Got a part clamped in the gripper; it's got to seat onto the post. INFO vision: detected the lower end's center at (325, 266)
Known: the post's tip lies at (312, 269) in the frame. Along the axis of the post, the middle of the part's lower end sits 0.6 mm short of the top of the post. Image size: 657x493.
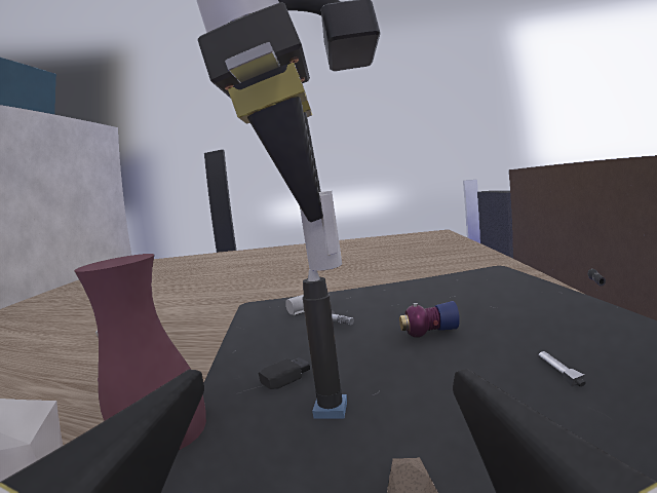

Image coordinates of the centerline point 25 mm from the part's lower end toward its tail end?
(319, 223)
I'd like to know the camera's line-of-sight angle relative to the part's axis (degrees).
76°
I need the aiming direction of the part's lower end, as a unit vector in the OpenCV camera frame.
[0.14, 0.97, 0.18]
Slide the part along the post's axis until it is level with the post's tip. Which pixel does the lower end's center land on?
(325, 267)
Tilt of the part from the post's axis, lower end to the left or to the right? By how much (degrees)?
right, 2°
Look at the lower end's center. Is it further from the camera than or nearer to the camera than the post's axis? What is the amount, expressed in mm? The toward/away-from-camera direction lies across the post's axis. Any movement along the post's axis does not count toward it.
Hard to tell from this view: somewhere between 9 mm nearer and 3 mm further. I'd look again from closer, or from another side.
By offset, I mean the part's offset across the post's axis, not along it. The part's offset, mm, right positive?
8 mm
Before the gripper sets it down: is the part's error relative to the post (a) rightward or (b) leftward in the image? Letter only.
a
